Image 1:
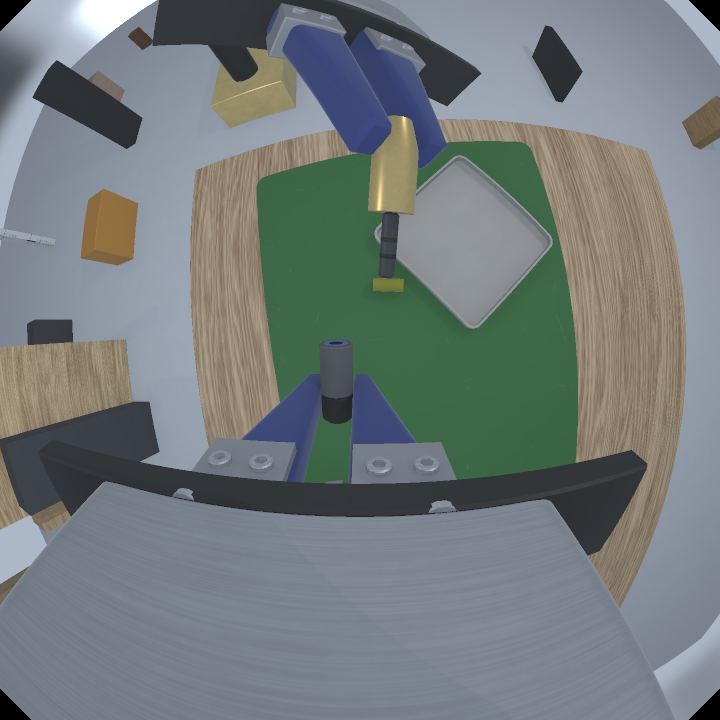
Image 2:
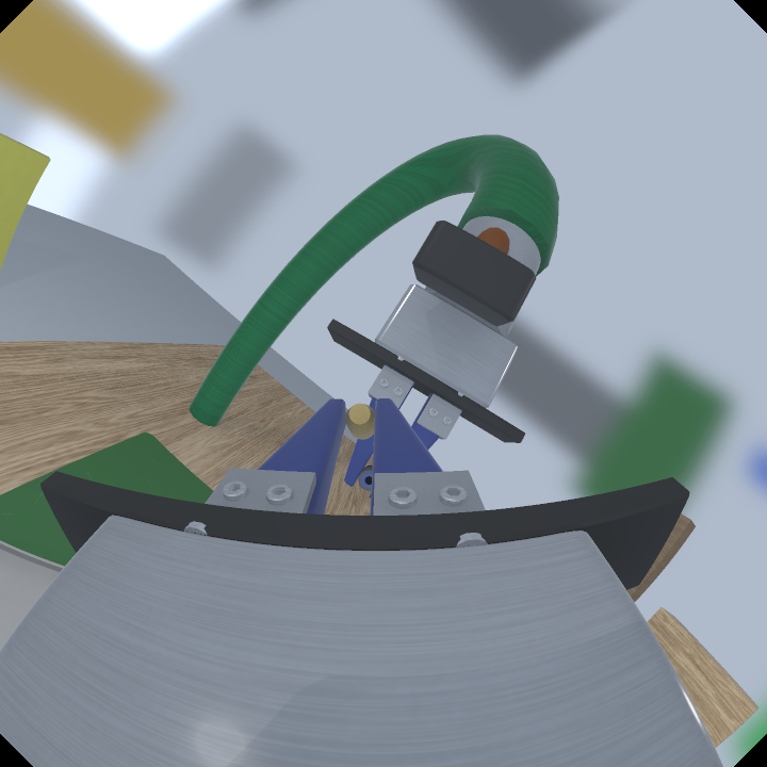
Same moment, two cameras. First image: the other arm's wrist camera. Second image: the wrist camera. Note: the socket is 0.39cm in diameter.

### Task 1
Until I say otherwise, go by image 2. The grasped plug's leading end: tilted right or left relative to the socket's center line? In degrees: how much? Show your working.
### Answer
Leading end at x=363, y=432
30 mm back along its center line: x=360, y=417
If it were straight, that would be at x=358, y=431
The difference has a component of 2.2 px right
At about 3.3 px/mm, that's 2.2 / 3.3 = 0.7 mm
Its tail end leans asin(0.7 / 30) = 1° that way, so its leading end points left
So: 1° left
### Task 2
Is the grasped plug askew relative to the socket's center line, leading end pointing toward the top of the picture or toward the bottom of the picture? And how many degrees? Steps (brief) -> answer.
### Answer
Leading end at x=363, y=432
30 mm back along its center line: x=360, y=417
If it were straight, that would be at x=358, y=431
The difference has a component of 14.5 px toward the top of the picture
At about 3.3 px/mm, that's 14.5 / 3.3 = 4.4 mm
Its tail end leans asin(4.4 / 30) = 8° that way, so its leading end points toward the bottom of the picture
So: 8° down
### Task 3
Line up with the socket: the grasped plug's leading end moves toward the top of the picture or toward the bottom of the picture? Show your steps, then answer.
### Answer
Leading end at x=363, y=432, socket at x=369, y=480
Gap along the axis ≈ 19.2 mm
Pushed straight in, it lands at x=366, y=432
Its miss has a component of 48.2 px toward the top of the picture
Scale that way ≈ 2.19 px/mm
Offset = 48.2 / 2.19 = 22.0 mm
So: Down
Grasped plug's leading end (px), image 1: x=386, y=277
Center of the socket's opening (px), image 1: x=336, y=343
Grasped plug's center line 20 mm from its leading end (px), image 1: x=393, y=184
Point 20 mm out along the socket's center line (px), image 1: x=335, y=272
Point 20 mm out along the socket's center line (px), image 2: x=366, y=487
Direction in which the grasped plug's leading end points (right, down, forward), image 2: [-0.02, 0.30, 0.95]
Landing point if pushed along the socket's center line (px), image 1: x=384, y=362
